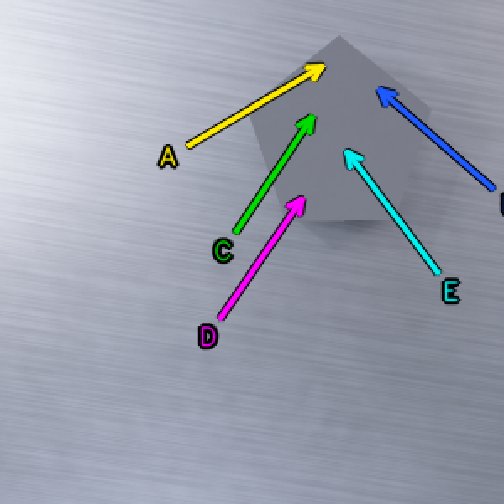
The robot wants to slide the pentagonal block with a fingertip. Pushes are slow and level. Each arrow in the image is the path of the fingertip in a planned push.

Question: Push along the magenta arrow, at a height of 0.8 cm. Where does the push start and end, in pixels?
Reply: From (220, 317) to (301, 199)

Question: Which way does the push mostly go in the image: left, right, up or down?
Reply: up

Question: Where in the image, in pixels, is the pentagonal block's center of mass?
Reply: (339, 143)

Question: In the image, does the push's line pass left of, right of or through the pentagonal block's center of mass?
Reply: Through it

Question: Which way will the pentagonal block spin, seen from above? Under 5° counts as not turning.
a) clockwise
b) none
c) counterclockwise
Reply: b
